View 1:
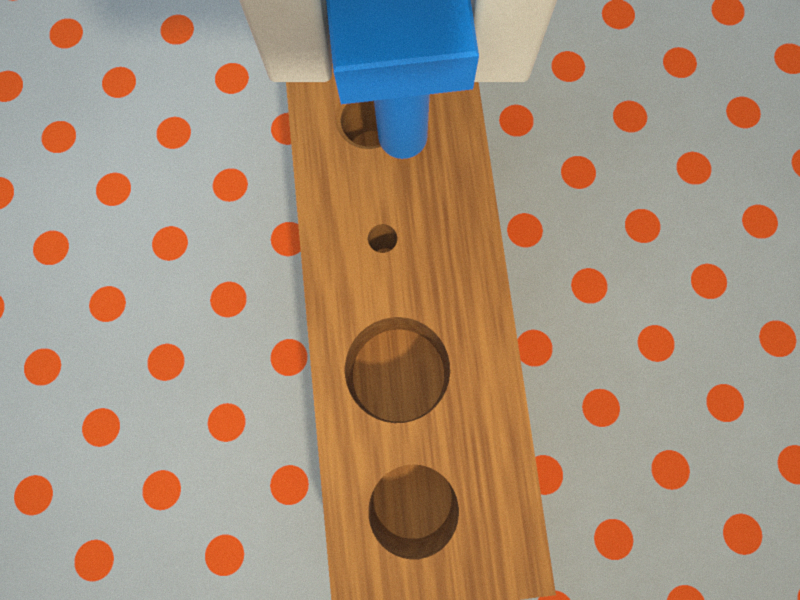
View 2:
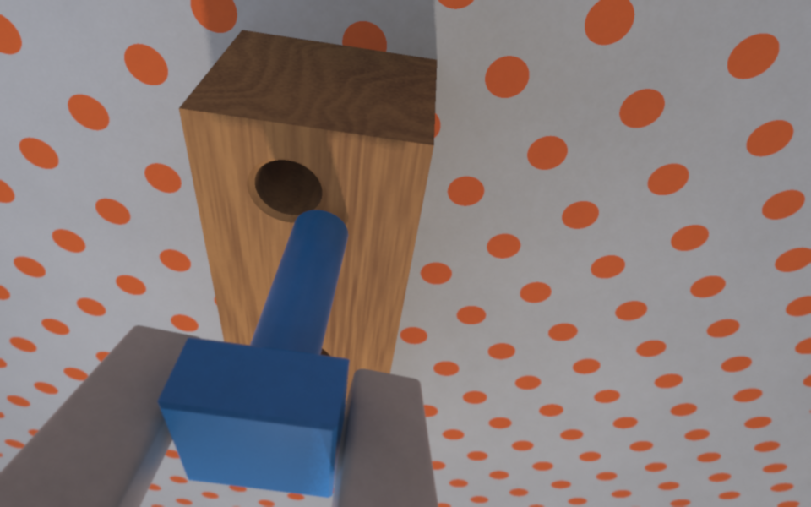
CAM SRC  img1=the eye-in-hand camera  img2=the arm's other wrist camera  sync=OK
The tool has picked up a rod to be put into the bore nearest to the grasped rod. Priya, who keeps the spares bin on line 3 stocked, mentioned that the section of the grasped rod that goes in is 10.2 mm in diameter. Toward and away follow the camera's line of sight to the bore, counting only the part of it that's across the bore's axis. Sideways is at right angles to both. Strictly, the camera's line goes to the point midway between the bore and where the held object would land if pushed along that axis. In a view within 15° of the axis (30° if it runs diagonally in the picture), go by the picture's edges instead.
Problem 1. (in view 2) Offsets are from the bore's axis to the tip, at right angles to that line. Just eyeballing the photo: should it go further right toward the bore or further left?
It should go further left.
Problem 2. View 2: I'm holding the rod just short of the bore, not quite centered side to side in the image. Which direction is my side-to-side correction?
Leftward.
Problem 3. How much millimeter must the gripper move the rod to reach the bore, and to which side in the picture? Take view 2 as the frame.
7.9 mm to the left
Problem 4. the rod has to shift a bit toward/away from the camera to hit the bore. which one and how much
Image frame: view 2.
toward, 4.4 mm
